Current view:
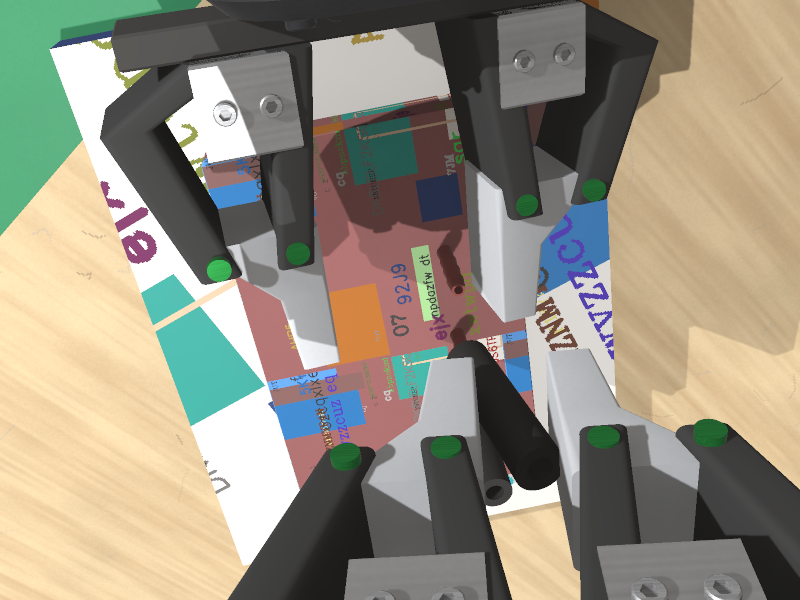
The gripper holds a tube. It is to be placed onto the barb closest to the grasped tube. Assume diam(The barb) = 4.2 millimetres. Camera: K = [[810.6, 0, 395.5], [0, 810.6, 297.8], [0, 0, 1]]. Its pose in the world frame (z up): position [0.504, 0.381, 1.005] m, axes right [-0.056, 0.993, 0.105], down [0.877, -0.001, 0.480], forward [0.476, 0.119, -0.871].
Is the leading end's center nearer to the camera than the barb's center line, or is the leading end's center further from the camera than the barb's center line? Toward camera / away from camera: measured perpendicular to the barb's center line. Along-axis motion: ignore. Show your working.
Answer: Leading end at [466, 358], barb at [458, 290]
Gap along the axis ≈ 30.1 mm
Pushed straight on, it lands at [443, 288]
Its miss has a component of 6.4 px nearer to the camera
Scale that way ≈ 3.7 px/mm
Offset = 6.4 / 3.7 = 1.7 mm
So: nearer
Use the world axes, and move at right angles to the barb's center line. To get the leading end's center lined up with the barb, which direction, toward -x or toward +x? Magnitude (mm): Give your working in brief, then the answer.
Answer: Move to the right ≈ 3.3 mm, along [-0.37, 0.93, 0.00]
Move further from the camera ≈ 1.7 mm, along [0.93, 0.37, 0.00]
x: 3.3 × -0.37 + 1.7 × 0.93 = 0.4 mm
So: 0.4 mm +x
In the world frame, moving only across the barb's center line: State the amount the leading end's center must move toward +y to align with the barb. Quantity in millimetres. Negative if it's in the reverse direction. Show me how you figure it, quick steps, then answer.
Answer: Move to the right ≈ 3.3 mm, along [-0.37, 0.93, 0.00]
Move further from the camera ≈ 1.7 mm, along [0.93, 0.37, 0.00]
y: 3.3 × 0.93 + 1.7 × 0.37 = 3.7 mm
So: +3.7
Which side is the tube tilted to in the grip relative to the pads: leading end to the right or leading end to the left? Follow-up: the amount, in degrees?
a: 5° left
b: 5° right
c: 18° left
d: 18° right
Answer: c
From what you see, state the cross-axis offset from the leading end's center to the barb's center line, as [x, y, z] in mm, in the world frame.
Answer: [0.4, 3.7, 0.0]
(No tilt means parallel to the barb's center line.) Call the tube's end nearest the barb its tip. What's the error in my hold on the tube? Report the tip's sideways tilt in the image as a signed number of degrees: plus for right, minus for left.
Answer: -9°
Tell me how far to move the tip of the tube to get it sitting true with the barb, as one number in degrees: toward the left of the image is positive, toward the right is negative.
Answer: -9°
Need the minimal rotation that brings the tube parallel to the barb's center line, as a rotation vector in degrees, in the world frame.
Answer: [10, 1, 0]
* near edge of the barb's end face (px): [456, 284]
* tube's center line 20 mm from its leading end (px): [504, 415]
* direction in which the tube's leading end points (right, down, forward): [-0.27, -0.45, 0.85]
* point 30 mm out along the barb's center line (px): [484, 360]
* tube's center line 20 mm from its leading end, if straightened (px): [486, 419]
